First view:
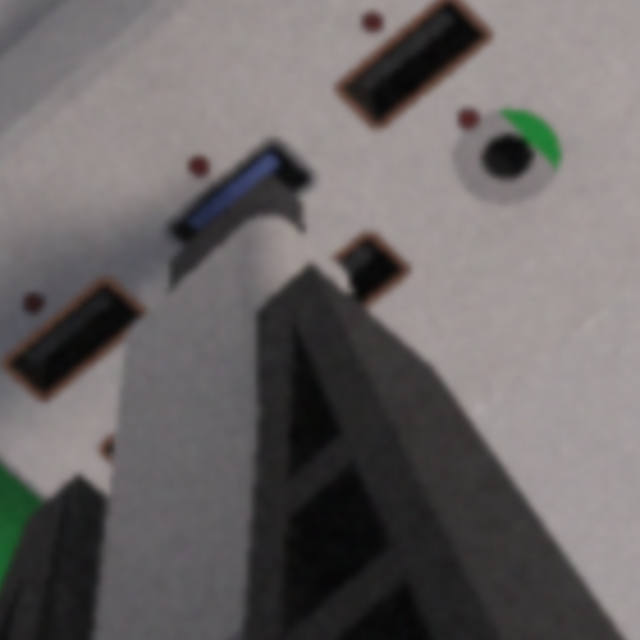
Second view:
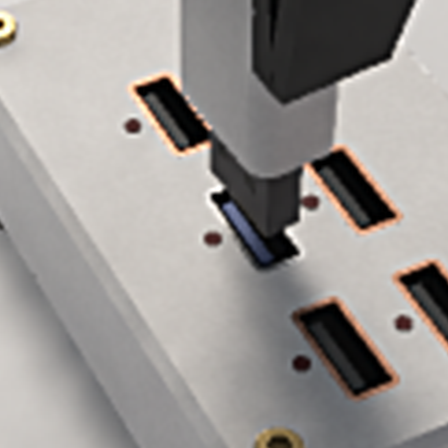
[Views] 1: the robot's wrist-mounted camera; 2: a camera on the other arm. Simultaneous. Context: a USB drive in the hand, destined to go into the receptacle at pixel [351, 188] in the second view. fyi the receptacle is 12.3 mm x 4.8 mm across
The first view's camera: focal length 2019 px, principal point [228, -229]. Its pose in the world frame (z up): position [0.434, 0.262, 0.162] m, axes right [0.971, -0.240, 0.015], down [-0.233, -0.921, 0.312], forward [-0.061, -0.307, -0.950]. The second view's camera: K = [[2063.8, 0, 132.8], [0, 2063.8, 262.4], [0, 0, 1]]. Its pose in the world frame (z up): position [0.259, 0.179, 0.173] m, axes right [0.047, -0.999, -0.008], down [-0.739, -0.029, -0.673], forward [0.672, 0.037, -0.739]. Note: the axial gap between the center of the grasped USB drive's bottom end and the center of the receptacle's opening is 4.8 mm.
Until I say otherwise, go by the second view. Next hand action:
Roll the USB drive 3 degrees clockwise, as seen from its tail end. Shift the USB drive 10.6 mm to the right and 7.0 mm further from the camera. Then guide it straight in.
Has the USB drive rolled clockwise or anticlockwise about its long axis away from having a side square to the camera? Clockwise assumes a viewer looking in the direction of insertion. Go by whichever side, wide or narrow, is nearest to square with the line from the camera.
Anticlockwise
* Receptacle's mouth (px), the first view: [335, 294]
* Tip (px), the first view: [236, 232]
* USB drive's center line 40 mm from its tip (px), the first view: [233, 551]
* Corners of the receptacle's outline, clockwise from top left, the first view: [265, 318], [369, 234], [405, 269], [301, 352]
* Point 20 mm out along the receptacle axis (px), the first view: [351, 436]
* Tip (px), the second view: [253, 196]
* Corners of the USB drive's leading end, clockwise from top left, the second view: [207, 169], [242, 154], [301, 223], [265, 239]
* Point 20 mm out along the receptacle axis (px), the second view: [364, 55]
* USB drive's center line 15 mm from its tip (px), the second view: [256, 96]
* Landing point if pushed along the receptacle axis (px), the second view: [252, 226]
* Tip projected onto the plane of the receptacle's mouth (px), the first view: [235, 202]
